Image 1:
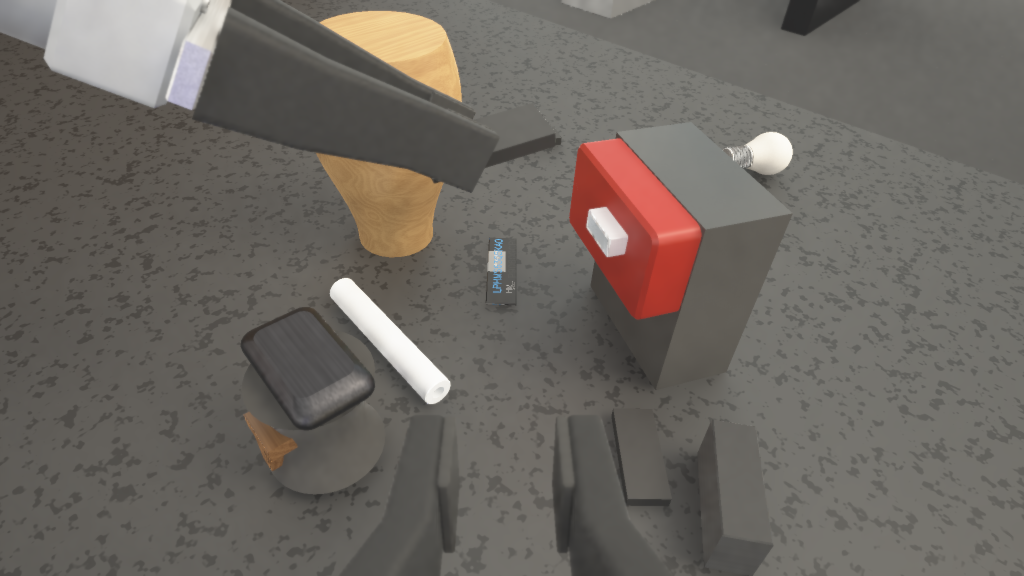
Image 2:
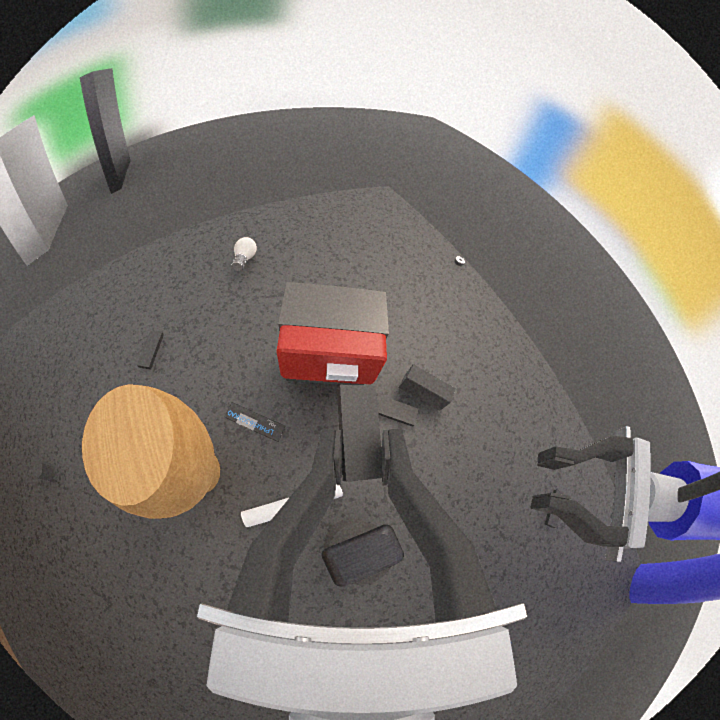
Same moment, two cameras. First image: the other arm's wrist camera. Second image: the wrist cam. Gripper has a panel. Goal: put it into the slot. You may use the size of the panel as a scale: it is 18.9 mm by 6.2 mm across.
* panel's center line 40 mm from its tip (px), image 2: [362, 466]
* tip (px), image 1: [544, 124]

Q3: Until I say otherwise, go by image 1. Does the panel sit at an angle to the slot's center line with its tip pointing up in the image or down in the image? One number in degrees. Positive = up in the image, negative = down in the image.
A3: +9

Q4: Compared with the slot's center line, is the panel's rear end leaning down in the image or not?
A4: yes
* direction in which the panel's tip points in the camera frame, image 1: [0.91, -0.33, 0.24]
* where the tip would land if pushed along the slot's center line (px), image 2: [356, 335]
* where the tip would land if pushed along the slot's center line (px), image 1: [619, 114]
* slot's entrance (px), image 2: [341, 377]

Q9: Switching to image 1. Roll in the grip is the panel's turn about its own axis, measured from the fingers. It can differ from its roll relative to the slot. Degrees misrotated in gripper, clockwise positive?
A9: +20°

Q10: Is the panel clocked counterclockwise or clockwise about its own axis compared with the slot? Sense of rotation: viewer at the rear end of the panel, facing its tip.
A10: clockwise
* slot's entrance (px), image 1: [597, 233]
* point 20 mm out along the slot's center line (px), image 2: [341, 403]
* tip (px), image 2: [356, 386]

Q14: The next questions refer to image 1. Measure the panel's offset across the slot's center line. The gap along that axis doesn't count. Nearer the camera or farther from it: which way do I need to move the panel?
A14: Farther from it.

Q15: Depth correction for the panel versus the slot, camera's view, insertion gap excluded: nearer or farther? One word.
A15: farther
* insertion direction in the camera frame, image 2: [-0.01, -0.90, 0.44]
